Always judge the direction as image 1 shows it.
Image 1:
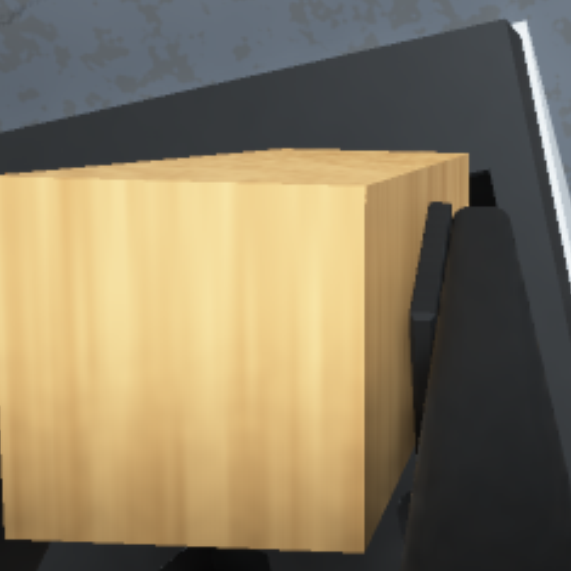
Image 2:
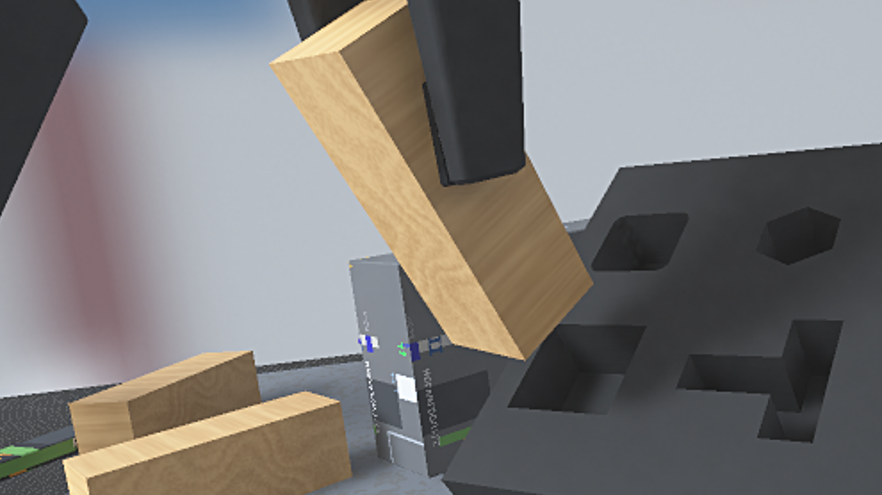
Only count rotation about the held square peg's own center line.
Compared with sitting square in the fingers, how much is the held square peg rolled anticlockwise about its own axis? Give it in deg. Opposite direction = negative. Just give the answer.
0
